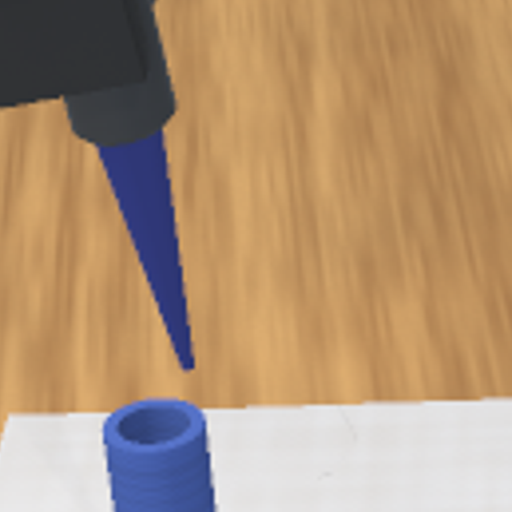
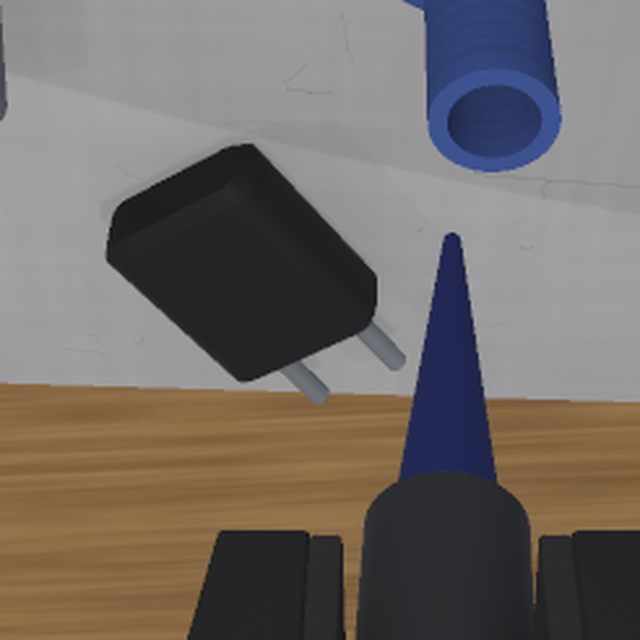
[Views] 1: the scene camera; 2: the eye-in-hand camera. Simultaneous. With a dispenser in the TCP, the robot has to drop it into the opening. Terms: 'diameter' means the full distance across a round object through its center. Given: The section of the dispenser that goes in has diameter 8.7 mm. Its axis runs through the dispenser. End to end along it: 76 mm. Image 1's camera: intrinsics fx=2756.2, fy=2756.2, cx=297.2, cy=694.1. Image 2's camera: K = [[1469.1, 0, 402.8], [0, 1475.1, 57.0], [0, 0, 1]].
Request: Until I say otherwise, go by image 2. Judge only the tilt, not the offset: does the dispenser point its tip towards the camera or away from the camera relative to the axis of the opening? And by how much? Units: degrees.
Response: 6° away

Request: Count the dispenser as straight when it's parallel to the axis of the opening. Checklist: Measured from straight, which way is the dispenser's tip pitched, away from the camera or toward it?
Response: The tip is pitched 6° away from the camera.

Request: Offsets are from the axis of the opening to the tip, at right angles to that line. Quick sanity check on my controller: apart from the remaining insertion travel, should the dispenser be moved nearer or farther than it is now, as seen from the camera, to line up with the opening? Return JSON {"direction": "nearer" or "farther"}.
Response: {"direction": "nearer"}

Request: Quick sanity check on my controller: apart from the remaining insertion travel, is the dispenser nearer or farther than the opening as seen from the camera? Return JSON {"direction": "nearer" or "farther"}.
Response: {"direction": "farther"}

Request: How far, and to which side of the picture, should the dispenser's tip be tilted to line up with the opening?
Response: 2° to the left

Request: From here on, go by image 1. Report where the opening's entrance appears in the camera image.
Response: (153, 424)

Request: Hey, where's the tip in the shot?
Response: (188, 367)

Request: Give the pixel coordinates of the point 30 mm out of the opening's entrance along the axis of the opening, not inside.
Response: (126, 217)

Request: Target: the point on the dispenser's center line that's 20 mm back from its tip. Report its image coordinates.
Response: (153, 230)

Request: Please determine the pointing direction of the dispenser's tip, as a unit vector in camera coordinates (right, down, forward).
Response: [0.19, 0.77, 0.62]

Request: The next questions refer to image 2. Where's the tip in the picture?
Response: (452, 239)

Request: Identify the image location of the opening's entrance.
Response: (494, 122)

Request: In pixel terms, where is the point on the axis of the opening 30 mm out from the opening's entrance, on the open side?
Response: (513, 350)

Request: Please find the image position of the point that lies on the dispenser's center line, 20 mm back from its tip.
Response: (449, 385)

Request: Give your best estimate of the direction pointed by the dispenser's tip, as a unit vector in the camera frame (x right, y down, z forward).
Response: [0.04, -0.52, 0.85]

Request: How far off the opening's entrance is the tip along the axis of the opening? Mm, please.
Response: 10.8 mm

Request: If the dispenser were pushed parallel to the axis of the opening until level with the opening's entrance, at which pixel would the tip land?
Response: (449, 165)

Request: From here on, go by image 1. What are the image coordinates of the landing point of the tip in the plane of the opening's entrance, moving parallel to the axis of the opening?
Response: (196, 440)

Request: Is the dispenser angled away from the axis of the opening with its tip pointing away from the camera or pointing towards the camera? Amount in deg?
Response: 2° away

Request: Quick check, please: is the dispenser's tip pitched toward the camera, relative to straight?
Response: No

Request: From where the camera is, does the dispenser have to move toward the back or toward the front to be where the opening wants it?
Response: back
